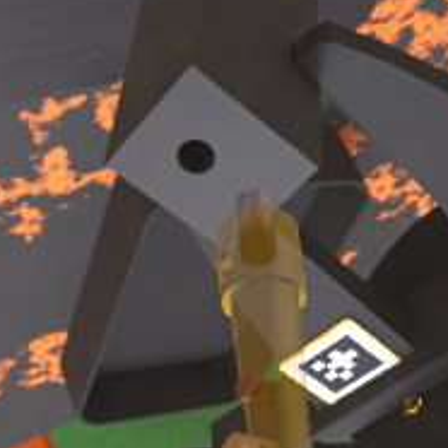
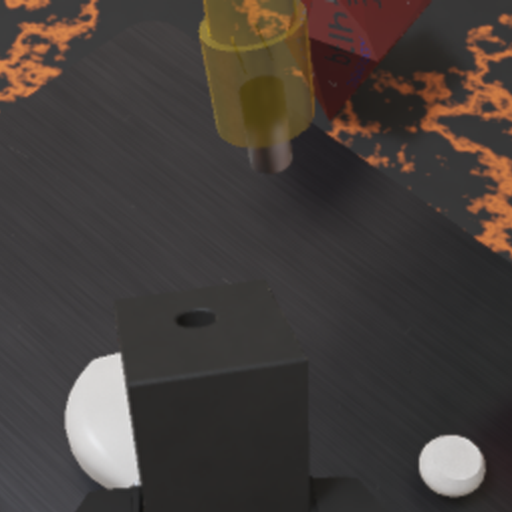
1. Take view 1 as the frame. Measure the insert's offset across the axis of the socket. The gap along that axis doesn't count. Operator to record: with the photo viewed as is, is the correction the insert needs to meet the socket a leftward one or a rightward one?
Leftward
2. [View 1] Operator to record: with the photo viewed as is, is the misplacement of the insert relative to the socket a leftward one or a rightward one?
Rightward
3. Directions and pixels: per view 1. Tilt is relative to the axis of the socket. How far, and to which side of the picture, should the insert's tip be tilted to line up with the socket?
9° to the right
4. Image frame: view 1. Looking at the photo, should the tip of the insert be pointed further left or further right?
It should be pointed further right.
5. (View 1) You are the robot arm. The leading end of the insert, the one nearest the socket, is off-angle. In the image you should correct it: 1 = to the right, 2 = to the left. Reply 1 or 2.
1
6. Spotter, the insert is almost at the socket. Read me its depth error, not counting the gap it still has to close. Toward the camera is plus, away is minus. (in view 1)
+5.4 mm
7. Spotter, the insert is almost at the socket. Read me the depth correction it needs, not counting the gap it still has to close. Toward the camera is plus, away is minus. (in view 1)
-5.4 mm
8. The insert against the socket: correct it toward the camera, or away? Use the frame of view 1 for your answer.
away
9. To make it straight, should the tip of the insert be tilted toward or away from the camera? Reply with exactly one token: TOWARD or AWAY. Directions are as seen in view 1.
AWAY
